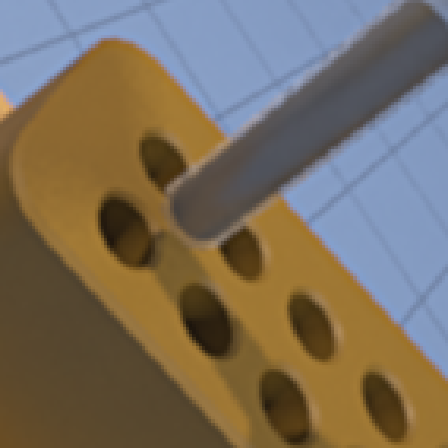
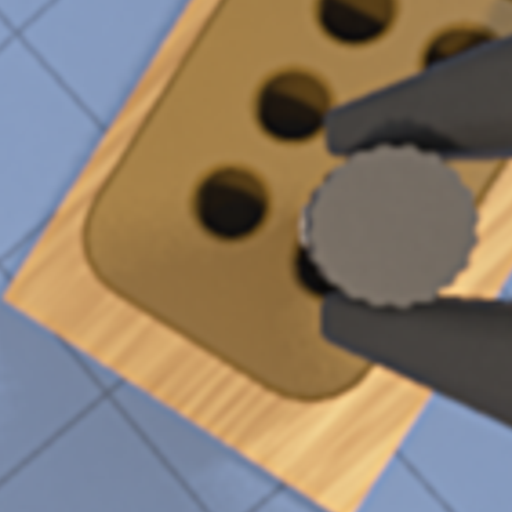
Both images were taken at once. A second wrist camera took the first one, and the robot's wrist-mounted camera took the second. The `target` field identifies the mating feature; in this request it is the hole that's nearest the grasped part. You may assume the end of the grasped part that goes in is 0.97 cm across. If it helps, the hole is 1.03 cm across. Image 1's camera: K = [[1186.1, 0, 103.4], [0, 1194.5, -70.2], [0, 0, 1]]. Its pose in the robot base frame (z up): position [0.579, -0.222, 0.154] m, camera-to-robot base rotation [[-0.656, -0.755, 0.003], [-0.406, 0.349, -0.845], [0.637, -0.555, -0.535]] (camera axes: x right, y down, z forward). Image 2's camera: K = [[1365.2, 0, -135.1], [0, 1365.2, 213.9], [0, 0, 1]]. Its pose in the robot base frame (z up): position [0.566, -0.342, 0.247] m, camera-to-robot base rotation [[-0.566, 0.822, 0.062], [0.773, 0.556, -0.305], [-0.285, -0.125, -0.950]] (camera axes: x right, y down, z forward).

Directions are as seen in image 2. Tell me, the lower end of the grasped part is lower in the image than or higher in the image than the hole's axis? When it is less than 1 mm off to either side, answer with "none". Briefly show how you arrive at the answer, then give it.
Leading end at (335, 225), hole at (334, 262)
Gap along the axis ≈ 7.1 mm
Pushed straight in, it lands at (333, 231)
Its miss has a component of 31.7 px toward the top of the picture
Scale that way ≈ 7.19 px/mm
Offset = 31.7 / 7.19 = 4.4 mm
=> higher
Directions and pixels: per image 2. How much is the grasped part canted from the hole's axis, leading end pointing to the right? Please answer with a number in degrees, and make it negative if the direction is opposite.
0
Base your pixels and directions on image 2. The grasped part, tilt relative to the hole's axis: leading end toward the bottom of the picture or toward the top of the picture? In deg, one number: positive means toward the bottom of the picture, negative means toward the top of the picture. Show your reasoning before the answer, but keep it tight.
Leading end at (335, 225)
50 mm back along its center line: (362, 225)
If it were straight, that would be at (357, 165)
The difference has a component of 59.6 px toward the bottom of the picture
At about 10.03 px/mm, that's 59.6 / 10.03 = 5.9 mm
Its back end leans asin(5.9 / 50) = 7° that way, so its leading end points toward the top of the picture
=> -7
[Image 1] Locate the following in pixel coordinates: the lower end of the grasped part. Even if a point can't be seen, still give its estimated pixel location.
(189, 218)
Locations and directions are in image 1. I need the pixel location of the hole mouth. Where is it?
(130, 230)
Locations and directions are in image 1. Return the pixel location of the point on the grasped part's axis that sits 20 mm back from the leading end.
(283, 144)
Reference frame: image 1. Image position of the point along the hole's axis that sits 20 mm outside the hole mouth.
(232, 163)
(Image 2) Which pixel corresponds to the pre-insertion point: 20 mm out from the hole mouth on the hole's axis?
(340, 248)
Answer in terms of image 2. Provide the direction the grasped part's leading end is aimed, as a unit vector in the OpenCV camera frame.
[0.28, 0.01, 0.96]
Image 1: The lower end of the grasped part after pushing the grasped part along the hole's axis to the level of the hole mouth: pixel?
(154, 240)
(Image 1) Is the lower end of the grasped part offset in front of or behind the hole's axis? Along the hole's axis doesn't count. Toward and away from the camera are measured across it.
behind
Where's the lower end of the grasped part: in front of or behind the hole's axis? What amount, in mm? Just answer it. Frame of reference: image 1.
3.3 mm behind
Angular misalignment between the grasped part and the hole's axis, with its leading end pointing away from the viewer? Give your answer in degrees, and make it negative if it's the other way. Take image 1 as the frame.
5
